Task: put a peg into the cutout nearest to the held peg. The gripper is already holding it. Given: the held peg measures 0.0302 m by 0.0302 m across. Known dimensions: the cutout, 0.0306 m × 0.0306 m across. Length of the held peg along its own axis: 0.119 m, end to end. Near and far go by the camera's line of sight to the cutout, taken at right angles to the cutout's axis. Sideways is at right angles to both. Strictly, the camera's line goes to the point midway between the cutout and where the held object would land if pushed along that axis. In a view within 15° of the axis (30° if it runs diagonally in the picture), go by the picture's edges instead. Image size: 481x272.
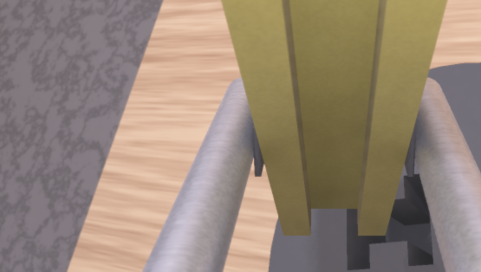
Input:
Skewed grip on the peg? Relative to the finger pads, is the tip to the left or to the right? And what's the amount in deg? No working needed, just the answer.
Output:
0 deg
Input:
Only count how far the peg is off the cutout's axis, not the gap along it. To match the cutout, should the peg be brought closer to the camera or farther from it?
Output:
Closer
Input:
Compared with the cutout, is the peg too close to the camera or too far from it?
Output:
Too far
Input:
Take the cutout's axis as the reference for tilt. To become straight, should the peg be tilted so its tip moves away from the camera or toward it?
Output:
It should be tilted so its tip moves toward the camera.
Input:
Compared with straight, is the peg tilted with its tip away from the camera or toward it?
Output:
It's tilted with its tip away from the camera.
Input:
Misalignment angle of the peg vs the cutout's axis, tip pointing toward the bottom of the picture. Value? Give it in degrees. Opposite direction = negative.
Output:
17
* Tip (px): (334, 187)
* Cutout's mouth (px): (387, 221)
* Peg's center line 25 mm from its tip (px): (334, 155)
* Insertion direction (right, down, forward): [0.42, 0.43, 0.80]
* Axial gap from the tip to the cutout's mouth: 30.1 mm
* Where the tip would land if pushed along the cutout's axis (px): (370, 209)
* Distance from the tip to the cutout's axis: 7.8 mm
